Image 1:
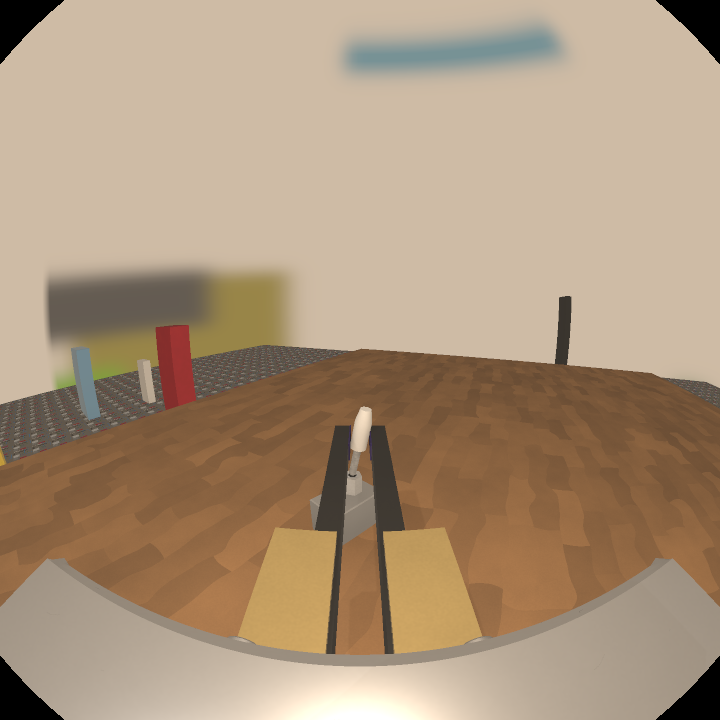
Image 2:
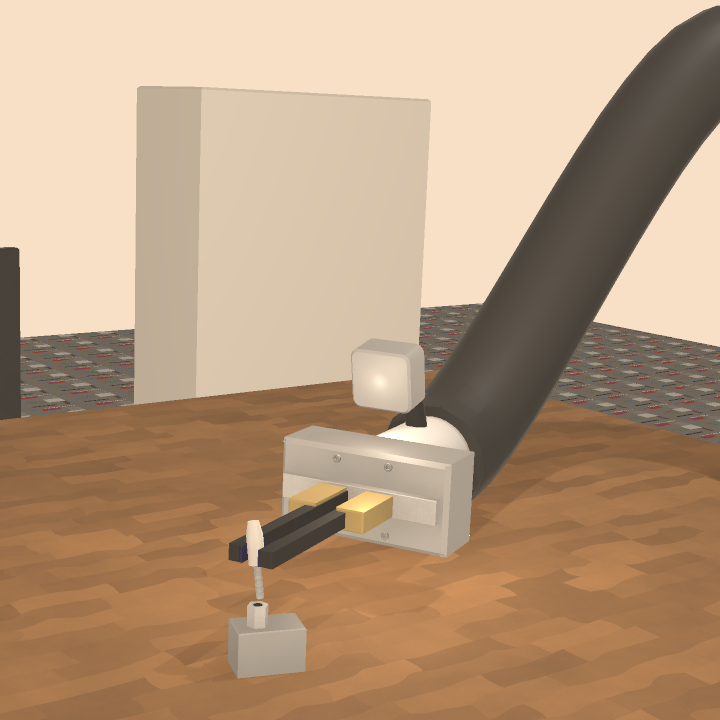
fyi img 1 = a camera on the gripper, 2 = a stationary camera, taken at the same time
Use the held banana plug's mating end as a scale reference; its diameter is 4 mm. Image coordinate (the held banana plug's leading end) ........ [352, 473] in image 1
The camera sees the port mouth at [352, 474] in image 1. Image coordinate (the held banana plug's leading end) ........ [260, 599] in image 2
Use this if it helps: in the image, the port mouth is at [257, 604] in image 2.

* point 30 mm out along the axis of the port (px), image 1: [351, 427]
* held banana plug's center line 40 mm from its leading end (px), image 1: [365, 410]
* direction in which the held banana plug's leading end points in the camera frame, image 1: [-0.18, 0.95, 0.25]
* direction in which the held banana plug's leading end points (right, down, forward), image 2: [0.09, 1.00, 0.04]
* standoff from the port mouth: 2.3 mm
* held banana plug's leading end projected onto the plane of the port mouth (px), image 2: [260, 603]
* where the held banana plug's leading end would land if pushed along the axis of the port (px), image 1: [352, 477]
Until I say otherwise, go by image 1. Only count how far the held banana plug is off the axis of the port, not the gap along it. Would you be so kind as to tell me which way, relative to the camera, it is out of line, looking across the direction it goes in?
Toward the camera
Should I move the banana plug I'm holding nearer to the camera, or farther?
I should move it farther.
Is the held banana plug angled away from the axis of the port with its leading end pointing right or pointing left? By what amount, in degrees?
left, 10 degrees
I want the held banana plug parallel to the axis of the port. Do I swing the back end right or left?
left
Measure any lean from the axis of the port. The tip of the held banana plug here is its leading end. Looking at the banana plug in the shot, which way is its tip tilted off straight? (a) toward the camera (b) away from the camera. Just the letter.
b
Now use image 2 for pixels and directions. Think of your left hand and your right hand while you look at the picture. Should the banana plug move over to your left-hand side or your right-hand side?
It should move over to the left-hand side.
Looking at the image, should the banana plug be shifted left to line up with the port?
Yes
